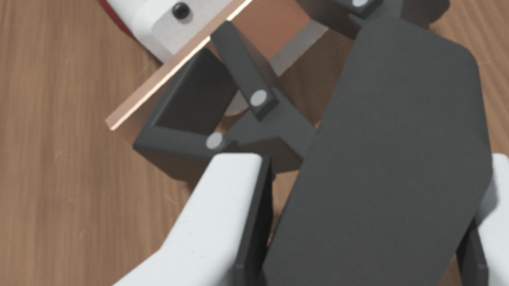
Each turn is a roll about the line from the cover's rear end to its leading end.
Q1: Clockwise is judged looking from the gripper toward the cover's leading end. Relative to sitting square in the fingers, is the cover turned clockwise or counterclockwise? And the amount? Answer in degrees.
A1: 22 degrees clockwise
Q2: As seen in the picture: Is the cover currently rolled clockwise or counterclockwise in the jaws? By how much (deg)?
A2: 22 degrees clockwise
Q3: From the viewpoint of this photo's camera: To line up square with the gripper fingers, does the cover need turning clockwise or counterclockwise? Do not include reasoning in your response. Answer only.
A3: counterclockwise
